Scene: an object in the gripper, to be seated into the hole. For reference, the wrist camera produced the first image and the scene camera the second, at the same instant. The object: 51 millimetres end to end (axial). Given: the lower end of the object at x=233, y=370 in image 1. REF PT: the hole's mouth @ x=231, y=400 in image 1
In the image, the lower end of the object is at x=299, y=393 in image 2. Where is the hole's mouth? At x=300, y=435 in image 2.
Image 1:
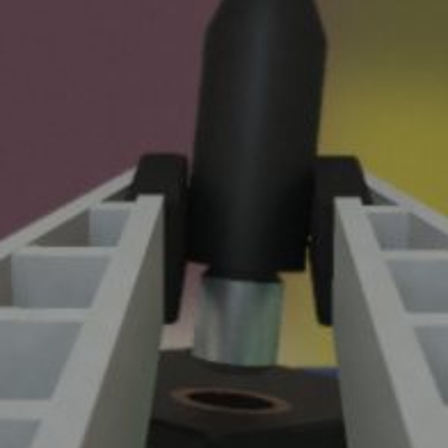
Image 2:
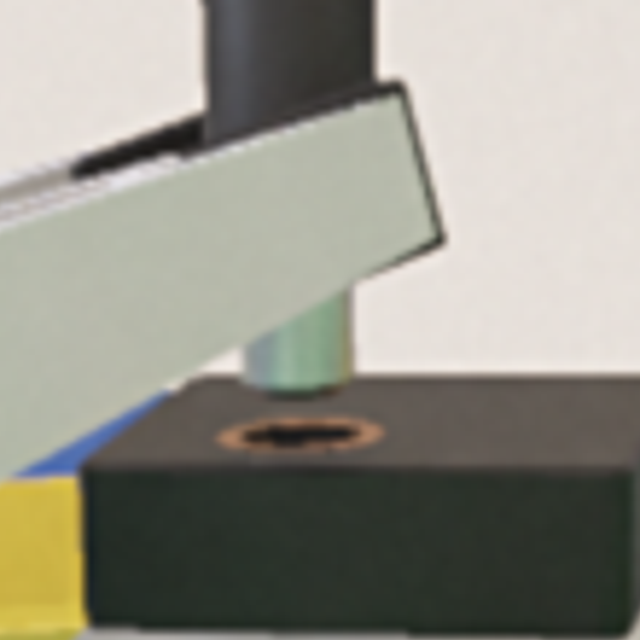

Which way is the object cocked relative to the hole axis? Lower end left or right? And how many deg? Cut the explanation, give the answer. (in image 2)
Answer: 0 degrees
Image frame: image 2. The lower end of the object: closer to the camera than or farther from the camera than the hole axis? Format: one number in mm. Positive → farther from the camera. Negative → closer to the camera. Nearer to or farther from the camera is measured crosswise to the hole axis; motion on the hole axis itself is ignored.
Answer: 0.1
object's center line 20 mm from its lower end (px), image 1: x=248, y=220
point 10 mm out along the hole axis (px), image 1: x=238, y=325
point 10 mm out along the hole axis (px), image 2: x=298, y=331
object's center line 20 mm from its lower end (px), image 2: x=293, y=181
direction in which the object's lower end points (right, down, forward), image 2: [0.06, 0.93, 0.37]
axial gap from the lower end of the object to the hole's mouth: 4.0 mm
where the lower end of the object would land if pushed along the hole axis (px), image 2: x=299, y=435
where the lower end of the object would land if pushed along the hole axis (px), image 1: x=230, y=400
